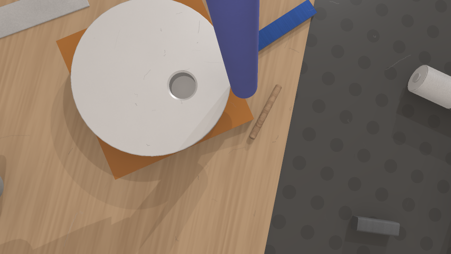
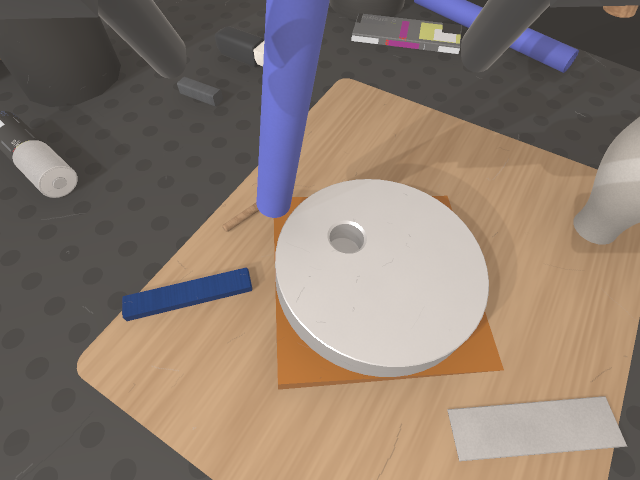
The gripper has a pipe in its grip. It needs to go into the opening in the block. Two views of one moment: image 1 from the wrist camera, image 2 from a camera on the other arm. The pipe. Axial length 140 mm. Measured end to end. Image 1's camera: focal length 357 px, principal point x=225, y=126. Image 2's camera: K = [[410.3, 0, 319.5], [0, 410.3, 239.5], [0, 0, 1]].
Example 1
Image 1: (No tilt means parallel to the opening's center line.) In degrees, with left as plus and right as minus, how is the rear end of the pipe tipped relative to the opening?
+6°
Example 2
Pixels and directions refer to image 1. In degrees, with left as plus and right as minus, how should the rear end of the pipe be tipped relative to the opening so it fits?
-6°
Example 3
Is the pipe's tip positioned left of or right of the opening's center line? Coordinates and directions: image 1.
Right
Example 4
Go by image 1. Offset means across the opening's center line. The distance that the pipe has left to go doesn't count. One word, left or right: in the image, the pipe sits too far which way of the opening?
right
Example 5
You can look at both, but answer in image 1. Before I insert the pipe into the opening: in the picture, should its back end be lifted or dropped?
Dropped
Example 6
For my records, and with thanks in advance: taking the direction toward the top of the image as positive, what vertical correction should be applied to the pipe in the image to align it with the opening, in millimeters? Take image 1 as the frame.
+1 mm
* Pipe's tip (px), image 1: x=244, y=85
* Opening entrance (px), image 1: x=182, y=85
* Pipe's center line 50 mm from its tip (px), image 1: x=240, y=60
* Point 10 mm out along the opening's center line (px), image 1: x=180, y=82
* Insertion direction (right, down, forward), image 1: [-0.03, 0.04, 1.00]
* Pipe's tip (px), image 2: x=273, y=203
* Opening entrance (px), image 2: x=347, y=236
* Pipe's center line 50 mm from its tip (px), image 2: x=281, y=134
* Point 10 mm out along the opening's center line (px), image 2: x=350, y=224
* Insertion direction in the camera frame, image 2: [-0.08, 0.55, 0.83]
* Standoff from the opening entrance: 6 mm
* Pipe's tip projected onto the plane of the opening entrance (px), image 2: x=273, y=210
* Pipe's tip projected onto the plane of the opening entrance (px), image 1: x=243, y=87
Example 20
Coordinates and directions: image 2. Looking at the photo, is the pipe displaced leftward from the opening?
Yes
